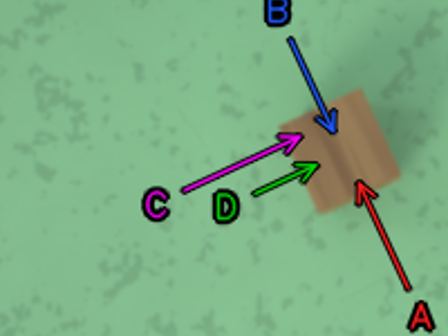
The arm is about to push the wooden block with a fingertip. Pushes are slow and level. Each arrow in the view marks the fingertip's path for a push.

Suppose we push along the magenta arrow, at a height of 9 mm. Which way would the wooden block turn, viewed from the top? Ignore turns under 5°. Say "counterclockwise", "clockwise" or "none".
clockwise
